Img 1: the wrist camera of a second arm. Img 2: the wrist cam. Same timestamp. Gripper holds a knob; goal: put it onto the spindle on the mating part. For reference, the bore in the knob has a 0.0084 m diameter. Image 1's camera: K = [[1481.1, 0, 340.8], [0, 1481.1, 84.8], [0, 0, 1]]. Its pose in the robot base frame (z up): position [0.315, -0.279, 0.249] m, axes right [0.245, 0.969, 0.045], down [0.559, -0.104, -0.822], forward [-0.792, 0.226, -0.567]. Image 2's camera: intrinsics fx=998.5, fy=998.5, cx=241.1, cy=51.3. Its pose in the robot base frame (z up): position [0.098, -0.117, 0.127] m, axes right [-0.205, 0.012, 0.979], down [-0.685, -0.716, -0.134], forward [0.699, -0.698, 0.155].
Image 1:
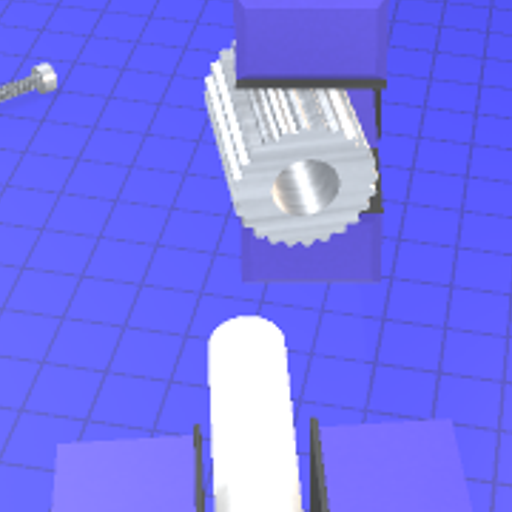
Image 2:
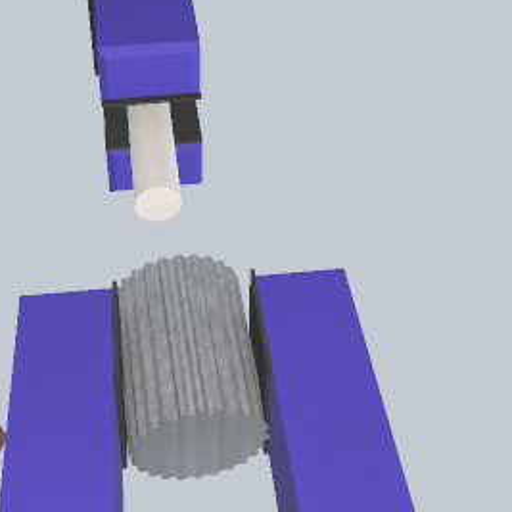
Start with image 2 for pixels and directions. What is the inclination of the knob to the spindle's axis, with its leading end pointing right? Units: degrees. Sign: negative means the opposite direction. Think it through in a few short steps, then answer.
Leading end at (177, 291)
20 mm back along its center line: (196, 421)
If it were straight, that would be at (190, 411)
The difference has a component of 4.6 px right
At about 7.72 px/mm, that's 4.6 / 7.72 = 0.6 mm
Its tail end leans asin(0.6 / 20) = 2° that way, so its leading end points left
So: -2
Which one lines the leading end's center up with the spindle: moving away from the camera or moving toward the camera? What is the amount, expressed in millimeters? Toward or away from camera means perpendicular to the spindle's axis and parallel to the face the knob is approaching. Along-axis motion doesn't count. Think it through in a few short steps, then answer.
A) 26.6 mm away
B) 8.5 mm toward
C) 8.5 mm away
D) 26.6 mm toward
Image 2: leading end at (177, 291), spindle at (158, 204)
Image 1: leading end at (306, 188), spindle at (246, 346)
Let g be the gap along the axis, d the offset away from image 2's camera, and s the offset to the right in image 2
s ≈ 1.5 mm
In image 2 it looks 12.8 mm out along the axis: 0.7 g + 0.72 d = 12.8
In image 1 it looks 8.6 mm across the axis (right is positive): -1.0 d + 0.07 s = 8.6
Solving: g = 27.0 mm, d = -8.5 mm
So: C
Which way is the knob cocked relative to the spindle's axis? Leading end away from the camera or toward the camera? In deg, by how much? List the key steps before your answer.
Leading end at (177, 291)
20 mm back along its center line: (196, 421)
If it were straight, that would be at (190, 411)
The difference has a component of 11.3 px away from the camera
At about 4.58 px/mm, that's 11.3 / 4.58 = 2.5 mm
Its tail end leans asin(2.5 / 20) = 7° that way, so its leading end points toward the camera
So: toward, 7°
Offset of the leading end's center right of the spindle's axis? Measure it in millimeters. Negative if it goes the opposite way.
1.5
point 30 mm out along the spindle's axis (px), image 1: (235, 185)
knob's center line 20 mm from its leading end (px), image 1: (275, 99)
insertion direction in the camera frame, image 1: [0.10, 0.51, -0.85]
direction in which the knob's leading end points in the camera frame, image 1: [0.22, 0.53, -0.82]
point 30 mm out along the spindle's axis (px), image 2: (173, 346)
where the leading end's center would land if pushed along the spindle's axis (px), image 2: (162, 166)
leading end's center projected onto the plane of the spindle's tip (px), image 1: (326, 333)
